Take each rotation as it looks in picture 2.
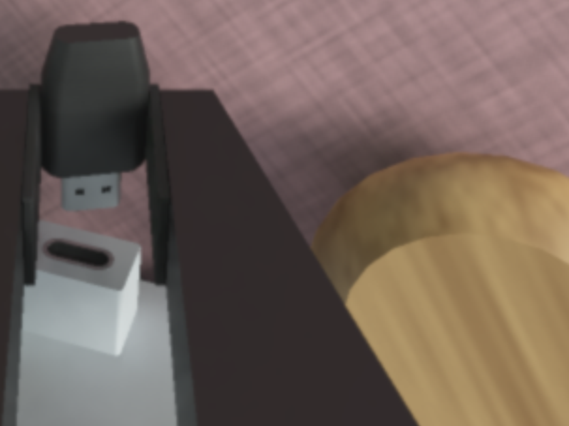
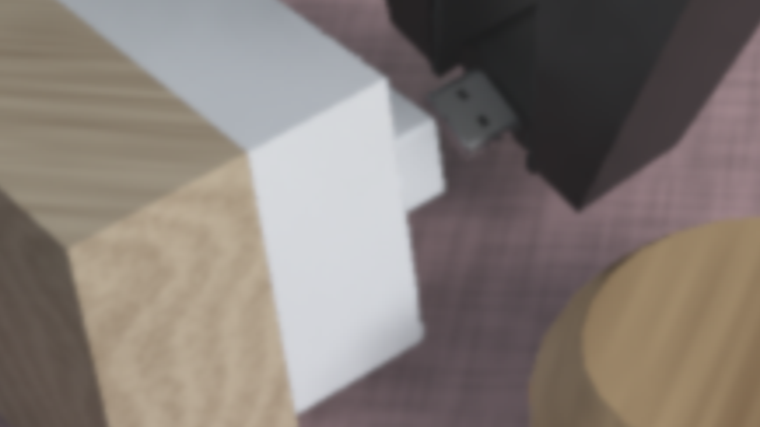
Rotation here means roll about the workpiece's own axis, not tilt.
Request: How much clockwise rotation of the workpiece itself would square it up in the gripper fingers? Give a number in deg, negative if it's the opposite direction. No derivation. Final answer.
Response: -10.3
